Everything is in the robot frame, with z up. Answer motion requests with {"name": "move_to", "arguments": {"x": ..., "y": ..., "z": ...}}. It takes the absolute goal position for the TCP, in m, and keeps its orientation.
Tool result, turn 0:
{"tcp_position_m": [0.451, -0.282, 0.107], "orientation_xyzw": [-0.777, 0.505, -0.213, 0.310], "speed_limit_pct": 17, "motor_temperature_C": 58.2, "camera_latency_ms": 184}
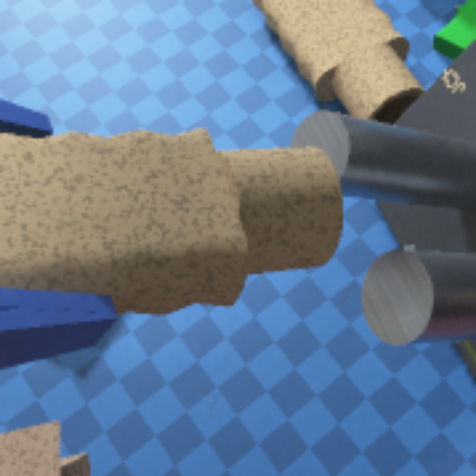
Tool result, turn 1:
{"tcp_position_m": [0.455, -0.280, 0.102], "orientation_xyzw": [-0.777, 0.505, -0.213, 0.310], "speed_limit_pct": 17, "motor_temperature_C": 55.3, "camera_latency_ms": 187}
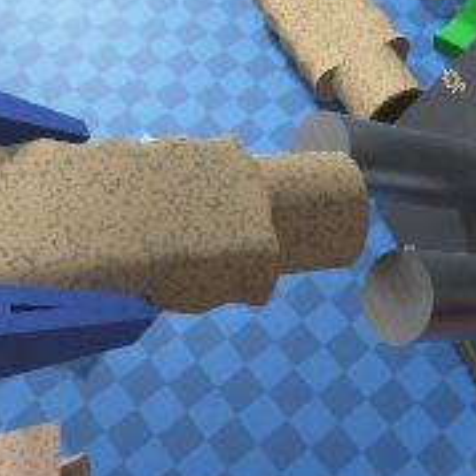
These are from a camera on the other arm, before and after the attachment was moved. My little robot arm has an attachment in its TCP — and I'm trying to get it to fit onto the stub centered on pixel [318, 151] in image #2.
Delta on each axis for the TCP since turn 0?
[0.004, 0.002, -0.005]

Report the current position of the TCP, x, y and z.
[0.455, -0.280, 0.102]

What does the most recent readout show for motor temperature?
55.3 C
